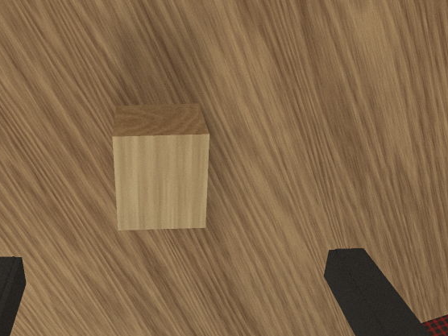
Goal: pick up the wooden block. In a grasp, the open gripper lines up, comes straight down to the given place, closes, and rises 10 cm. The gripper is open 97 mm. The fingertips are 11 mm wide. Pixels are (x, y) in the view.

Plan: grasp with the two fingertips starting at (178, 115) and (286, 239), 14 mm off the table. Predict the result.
A finger hits the wooden block on the way in.
